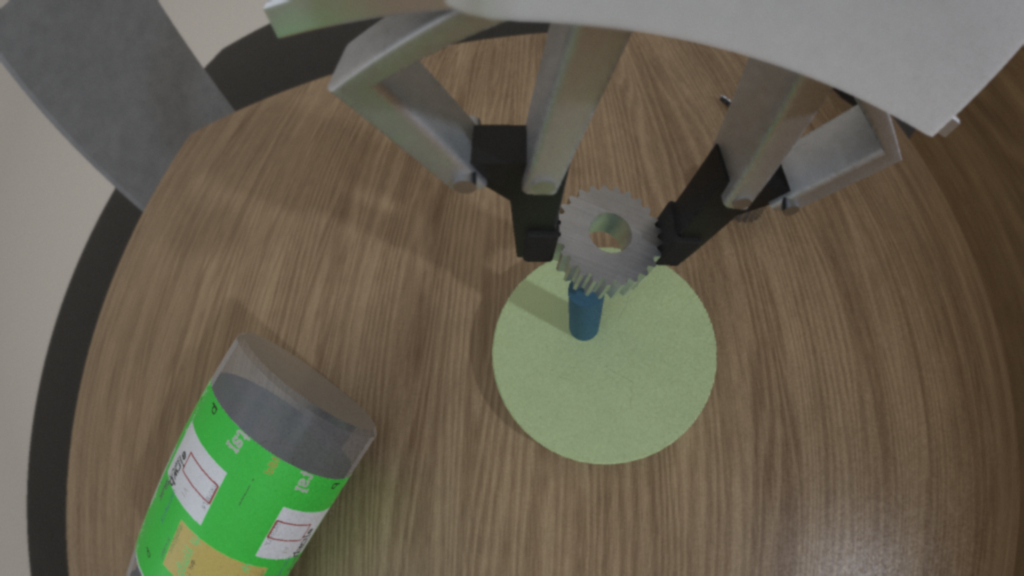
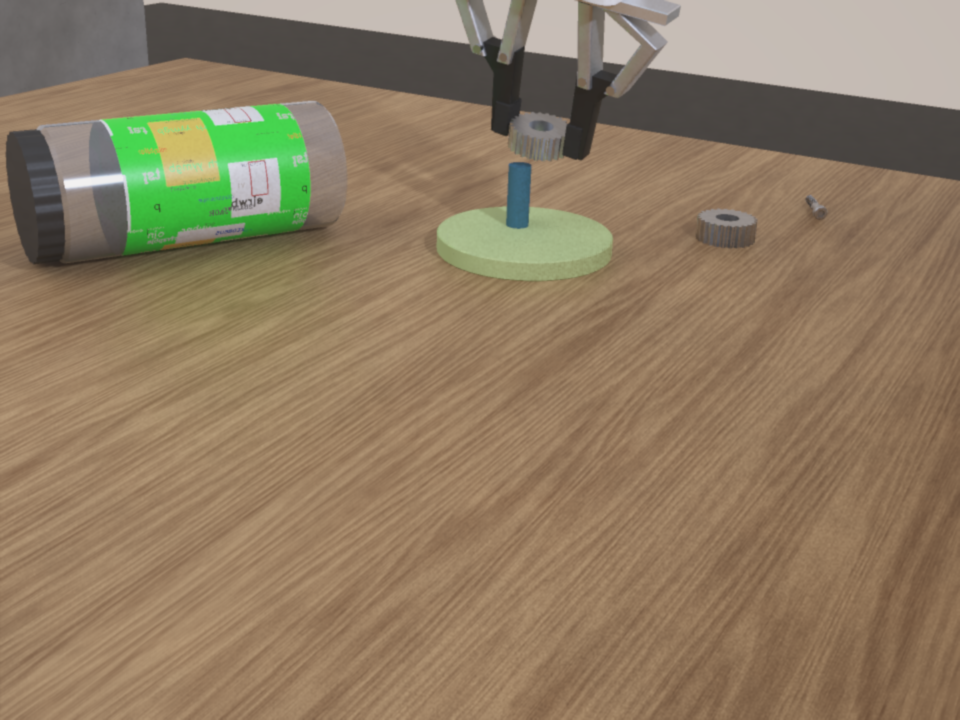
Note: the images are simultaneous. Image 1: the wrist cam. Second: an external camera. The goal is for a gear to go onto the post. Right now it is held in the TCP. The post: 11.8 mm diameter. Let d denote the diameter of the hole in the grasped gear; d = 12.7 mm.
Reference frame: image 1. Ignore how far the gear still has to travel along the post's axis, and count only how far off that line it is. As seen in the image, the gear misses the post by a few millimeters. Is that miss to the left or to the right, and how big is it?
To the right, 3.5 mm
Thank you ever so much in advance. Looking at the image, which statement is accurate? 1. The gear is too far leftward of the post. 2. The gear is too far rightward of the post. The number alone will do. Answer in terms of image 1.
2
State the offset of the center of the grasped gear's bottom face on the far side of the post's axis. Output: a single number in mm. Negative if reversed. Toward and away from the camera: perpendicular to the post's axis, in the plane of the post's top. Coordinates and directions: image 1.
10.4
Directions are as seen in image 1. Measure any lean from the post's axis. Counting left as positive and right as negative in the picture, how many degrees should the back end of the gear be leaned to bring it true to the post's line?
10°
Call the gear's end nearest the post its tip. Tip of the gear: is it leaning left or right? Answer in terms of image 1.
Left.
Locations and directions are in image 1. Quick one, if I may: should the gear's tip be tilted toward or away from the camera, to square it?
Toward
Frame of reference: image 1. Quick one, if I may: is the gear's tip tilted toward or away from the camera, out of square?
Away
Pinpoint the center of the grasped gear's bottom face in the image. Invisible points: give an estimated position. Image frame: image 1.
(601, 249)
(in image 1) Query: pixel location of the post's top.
(586, 289)
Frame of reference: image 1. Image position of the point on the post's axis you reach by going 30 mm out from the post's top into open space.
(589, 235)
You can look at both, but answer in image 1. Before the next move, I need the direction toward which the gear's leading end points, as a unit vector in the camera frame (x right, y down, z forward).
[0.00, 0.31, 0.95]
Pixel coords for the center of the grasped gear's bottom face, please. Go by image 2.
(538, 147)
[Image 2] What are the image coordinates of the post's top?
(520, 164)
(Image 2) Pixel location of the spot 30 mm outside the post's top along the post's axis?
(522, 106)
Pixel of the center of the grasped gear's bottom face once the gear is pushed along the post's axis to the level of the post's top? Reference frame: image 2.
(537, 162)
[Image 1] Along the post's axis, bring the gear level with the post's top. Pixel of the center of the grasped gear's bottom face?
(599, 262)
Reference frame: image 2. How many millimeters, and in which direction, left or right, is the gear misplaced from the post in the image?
8.8 mm, right
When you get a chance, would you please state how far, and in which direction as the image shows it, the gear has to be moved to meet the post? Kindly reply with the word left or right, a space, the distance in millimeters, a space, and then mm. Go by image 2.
left 8.8 mm
